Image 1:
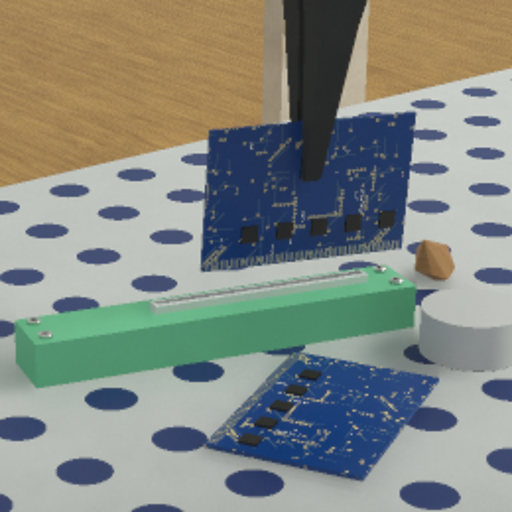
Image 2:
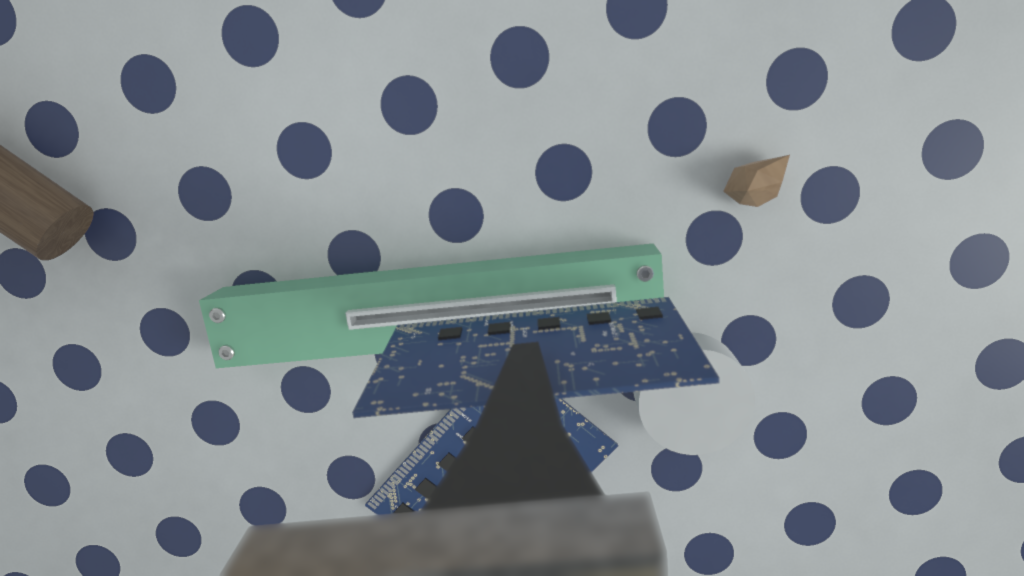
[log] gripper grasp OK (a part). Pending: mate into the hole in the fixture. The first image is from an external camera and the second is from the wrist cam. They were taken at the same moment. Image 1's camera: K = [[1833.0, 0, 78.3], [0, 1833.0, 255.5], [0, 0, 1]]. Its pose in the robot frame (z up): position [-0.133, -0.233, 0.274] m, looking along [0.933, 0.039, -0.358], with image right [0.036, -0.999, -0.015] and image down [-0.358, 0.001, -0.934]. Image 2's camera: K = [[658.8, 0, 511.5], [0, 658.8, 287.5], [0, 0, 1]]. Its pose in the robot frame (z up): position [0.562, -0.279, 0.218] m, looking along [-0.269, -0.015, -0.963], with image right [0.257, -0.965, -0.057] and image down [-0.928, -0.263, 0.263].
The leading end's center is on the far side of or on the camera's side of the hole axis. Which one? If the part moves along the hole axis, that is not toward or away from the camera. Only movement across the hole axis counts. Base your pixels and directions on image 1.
Far side

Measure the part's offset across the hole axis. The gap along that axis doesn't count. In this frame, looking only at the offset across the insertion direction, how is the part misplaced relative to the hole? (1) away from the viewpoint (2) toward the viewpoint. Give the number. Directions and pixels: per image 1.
1

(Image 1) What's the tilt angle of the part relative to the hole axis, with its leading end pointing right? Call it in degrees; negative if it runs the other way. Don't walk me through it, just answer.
-3

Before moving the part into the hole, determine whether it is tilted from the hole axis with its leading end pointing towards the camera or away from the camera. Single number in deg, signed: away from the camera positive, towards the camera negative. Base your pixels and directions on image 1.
2

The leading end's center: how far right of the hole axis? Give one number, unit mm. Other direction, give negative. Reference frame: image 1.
15.3

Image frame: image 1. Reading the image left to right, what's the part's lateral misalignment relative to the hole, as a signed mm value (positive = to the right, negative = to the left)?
+15.3 mm
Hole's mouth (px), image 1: (260, 287)
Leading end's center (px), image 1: (302, 259)
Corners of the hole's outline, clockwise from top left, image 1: (154, 301), (358, 270), (362, 273), (158, 304)
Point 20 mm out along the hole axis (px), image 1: (261, 236)
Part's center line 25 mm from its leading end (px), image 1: (307, 197)
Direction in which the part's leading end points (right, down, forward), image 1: [-0.03, 0.92, 0.40]
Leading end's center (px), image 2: (531, 313)
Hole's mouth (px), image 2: (479, 309)
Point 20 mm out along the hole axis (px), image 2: (471, 329)
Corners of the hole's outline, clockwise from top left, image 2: (351, 316), (610, 291), (611, 301), (352, 325)
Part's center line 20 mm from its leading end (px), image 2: (532, 338)
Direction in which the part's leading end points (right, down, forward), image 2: [0.02, -0.31, 0.95]
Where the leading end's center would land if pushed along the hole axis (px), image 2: (532, 304)
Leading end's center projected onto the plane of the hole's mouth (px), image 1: (301, 281)
